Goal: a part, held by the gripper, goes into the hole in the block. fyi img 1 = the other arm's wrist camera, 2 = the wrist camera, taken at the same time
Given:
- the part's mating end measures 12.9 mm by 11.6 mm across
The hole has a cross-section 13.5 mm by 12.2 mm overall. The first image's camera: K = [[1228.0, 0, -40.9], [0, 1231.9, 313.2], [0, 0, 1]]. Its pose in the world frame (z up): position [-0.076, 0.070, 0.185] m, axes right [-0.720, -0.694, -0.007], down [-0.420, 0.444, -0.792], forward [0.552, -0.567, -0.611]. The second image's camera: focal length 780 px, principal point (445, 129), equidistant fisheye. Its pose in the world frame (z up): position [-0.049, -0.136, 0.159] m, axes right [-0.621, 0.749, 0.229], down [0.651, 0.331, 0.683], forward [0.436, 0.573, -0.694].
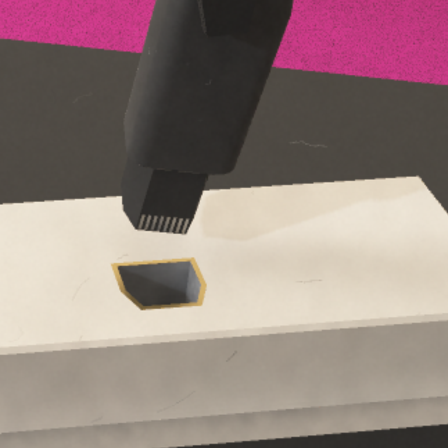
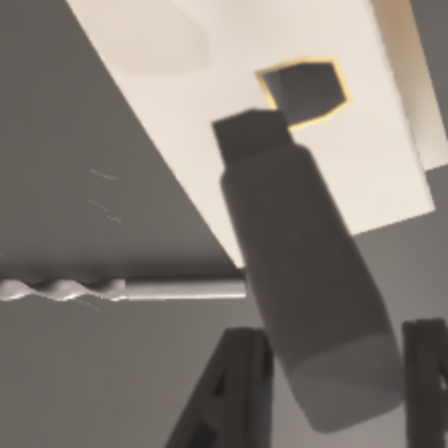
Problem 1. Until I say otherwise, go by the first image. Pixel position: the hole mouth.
(161, 283)

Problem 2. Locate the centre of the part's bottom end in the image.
(157, 210)

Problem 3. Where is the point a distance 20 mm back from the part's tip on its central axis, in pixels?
(185, 123)

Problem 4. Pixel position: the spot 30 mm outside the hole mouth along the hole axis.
(179, 133)

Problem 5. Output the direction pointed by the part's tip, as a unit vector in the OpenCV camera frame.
[-0.11, 0.66, 0.75]

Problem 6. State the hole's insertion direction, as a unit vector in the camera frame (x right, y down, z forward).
[0.01, 0.79, 0.61]

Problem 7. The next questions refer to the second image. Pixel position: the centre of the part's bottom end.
(253, 140)

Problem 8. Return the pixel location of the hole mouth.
(307, 91)

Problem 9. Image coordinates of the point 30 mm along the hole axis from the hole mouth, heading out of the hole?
(328, 225)

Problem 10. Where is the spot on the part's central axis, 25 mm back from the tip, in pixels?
(291, 239)

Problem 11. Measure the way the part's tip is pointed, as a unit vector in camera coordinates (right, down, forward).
[-0.40, -0.55, 0.74]

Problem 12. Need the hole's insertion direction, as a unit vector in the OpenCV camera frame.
[-0.23, -0.68, 0.69]

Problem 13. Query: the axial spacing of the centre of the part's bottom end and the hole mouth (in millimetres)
8.8

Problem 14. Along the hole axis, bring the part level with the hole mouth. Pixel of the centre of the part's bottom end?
(250, 105)

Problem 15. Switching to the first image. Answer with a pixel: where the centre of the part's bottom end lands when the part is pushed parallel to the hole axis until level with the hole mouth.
(153, 250)

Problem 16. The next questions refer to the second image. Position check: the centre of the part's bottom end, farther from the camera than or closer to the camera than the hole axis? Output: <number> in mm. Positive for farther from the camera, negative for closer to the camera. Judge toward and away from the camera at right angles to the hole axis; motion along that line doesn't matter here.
1.6

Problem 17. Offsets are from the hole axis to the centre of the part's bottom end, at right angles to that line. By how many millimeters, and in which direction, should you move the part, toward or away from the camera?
1.6 mm toward the camera

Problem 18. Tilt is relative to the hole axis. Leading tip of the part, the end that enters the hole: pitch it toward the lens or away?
Toward the lens

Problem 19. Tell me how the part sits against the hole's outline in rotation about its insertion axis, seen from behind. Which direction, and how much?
Clockwise, 7 degrees

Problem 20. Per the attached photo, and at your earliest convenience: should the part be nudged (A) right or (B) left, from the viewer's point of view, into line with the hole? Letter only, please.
A

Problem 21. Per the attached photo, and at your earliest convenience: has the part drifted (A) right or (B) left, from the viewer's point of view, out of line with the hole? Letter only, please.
B

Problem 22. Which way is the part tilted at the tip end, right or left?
Left

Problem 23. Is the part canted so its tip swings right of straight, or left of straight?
Left

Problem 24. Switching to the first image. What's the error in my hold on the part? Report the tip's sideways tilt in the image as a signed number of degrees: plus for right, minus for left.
-8°
